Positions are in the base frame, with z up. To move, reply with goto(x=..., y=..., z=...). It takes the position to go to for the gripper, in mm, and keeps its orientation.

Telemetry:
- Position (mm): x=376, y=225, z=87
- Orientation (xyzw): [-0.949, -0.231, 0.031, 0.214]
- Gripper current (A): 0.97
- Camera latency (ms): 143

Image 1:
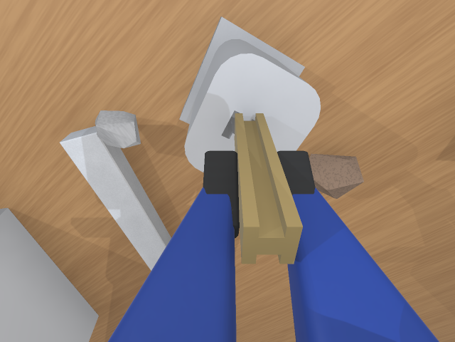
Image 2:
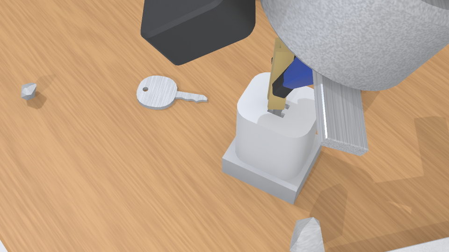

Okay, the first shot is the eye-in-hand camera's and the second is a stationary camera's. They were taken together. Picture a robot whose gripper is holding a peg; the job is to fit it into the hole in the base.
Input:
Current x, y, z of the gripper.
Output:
x=376, y=225, z=87

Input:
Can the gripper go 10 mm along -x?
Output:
goto(x=366, y=225, z=87)
